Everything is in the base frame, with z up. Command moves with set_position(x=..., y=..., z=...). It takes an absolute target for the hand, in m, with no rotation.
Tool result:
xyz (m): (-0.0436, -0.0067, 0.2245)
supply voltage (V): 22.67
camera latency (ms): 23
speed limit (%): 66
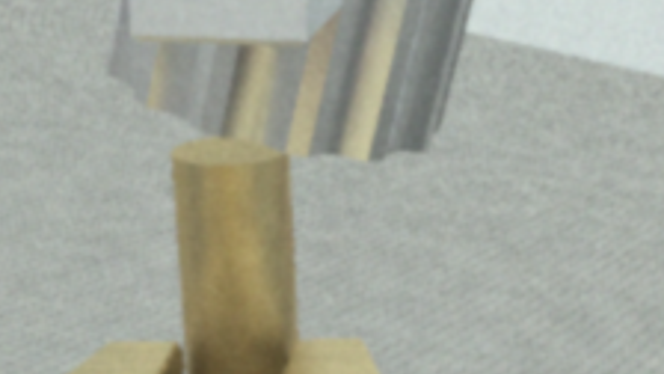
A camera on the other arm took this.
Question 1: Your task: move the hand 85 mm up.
set_position(x=-0.0436, y=-0.0067, z=0.3095)
